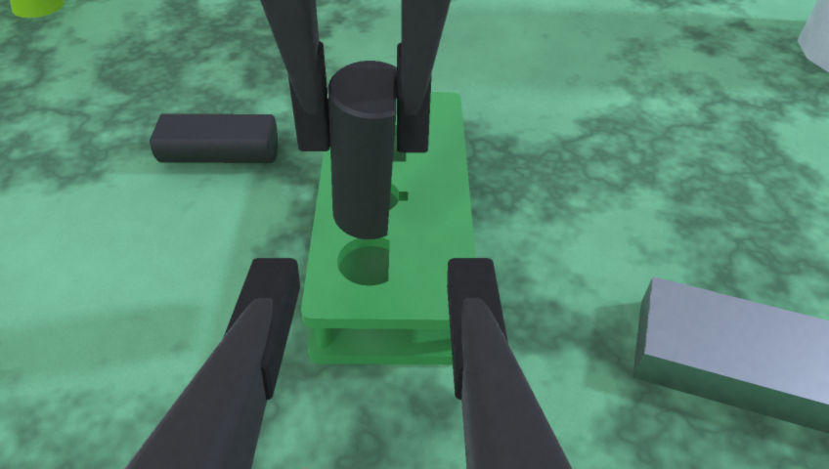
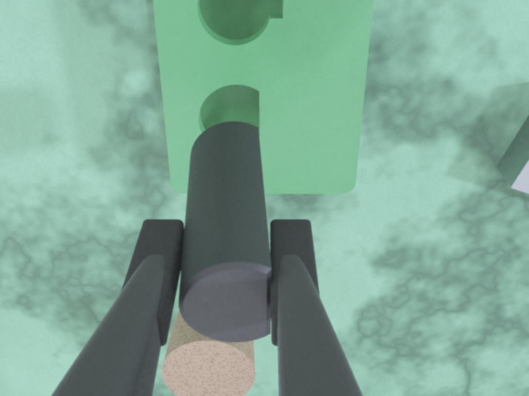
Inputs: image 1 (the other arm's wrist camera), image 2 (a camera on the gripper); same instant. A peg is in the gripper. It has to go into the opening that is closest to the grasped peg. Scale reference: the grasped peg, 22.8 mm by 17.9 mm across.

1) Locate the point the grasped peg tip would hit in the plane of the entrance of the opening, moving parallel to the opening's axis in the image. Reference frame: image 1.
[370, 260]
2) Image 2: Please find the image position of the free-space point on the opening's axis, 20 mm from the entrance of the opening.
[234, 151]
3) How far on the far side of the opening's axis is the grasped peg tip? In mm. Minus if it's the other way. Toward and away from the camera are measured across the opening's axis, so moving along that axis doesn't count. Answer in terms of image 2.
-0.1
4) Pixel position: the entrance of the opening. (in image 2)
[237, 121]
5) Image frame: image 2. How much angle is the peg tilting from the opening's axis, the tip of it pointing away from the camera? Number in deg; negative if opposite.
-6
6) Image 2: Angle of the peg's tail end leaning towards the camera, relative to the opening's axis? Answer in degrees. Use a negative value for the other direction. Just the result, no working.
-6
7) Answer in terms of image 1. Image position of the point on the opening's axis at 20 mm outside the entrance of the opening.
[368, 219]
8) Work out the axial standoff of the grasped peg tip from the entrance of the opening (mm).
23.0 mm
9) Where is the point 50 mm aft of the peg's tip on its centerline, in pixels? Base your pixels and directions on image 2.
[237, 298]
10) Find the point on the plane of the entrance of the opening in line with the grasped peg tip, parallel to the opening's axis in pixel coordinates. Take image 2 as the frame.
[237, 121]
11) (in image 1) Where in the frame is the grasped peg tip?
[368, 213]
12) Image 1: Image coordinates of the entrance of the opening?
[370, 260]
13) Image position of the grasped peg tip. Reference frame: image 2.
[233, 156]
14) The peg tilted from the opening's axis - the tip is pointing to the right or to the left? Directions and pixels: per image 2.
left
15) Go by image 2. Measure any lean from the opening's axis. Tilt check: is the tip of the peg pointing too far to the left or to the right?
left
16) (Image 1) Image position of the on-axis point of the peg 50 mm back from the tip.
[371, 93]
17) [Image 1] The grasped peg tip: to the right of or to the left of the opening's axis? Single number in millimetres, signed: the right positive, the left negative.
0.0
